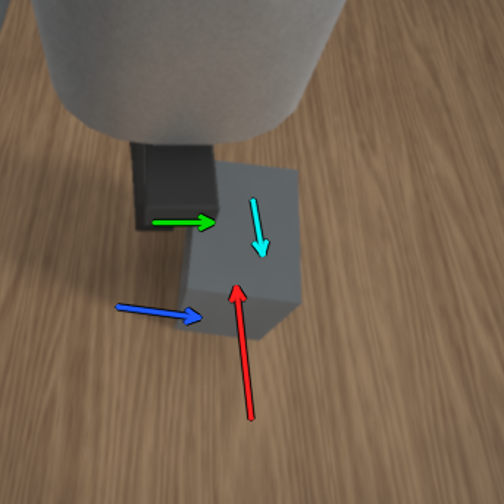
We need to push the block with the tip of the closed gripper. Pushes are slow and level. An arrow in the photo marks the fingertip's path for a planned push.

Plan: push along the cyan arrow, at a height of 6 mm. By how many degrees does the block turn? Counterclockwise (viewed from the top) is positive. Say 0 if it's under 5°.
-24

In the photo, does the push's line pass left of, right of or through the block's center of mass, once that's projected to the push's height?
Right of it

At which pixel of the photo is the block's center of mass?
[231, 256]

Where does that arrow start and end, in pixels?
From [253, 200] to [262, 254]
